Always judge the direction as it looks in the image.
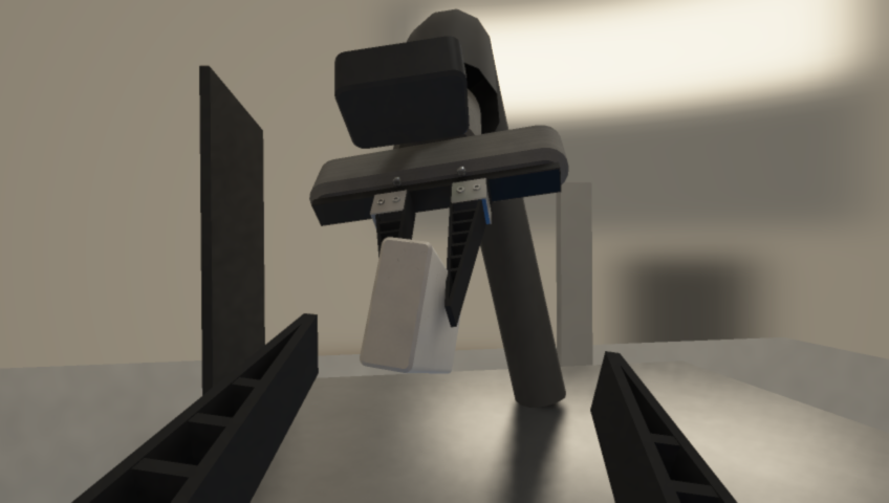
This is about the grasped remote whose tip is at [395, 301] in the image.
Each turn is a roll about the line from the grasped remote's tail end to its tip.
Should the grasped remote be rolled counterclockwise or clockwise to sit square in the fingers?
counterclockwise

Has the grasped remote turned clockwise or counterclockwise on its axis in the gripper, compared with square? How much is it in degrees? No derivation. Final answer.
14° clockwise
